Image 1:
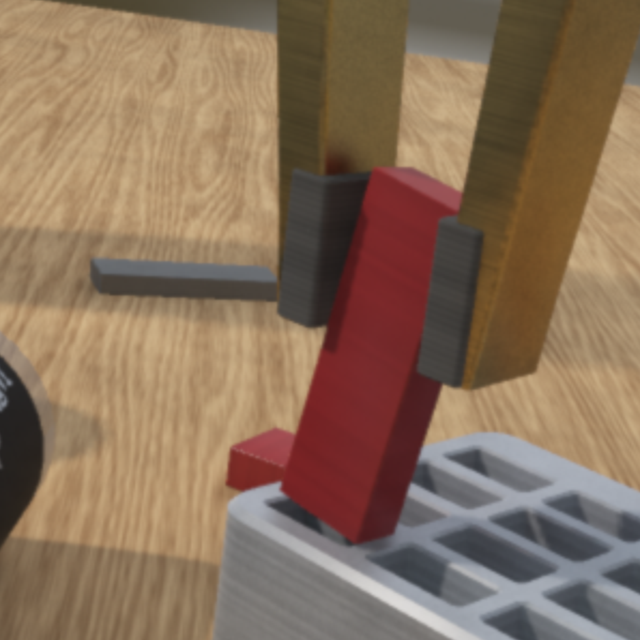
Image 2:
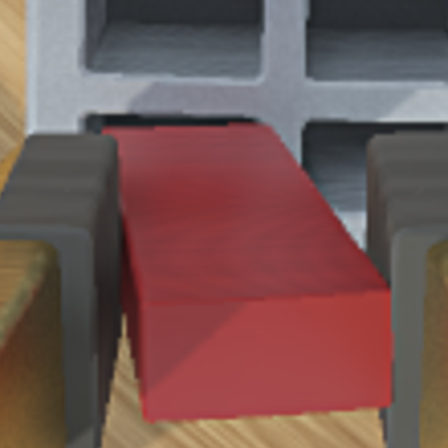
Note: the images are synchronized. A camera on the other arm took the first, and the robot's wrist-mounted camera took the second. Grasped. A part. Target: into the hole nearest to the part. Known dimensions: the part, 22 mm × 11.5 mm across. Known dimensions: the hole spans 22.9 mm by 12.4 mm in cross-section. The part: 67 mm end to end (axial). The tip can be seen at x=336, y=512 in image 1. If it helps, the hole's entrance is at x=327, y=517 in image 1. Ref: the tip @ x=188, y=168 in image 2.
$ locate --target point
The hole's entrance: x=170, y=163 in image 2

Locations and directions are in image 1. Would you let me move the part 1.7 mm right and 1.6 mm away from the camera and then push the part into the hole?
No. That move goes the wrong way. Tilt the part's back end 8° left and 3° away from the camera, pivoting on its tip. Move the part 1.7 mm left and 1.6 mm away from the camera. Then slide it straight in.
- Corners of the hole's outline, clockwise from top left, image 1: x=264, y=502, x=309, y=490, x=390, y=532, x=345, y=546
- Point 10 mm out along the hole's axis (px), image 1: x=333, y=470
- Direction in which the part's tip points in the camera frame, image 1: [-0.29, 0.88, 0.37]
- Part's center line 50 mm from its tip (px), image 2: x=241, y=294
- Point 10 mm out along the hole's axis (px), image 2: x=166, y=187
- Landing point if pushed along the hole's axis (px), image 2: x=188, y=164
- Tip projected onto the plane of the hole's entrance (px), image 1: x=335, y=521
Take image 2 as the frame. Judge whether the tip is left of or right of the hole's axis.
Right
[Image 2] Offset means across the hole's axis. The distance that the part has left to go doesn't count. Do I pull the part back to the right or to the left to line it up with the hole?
left
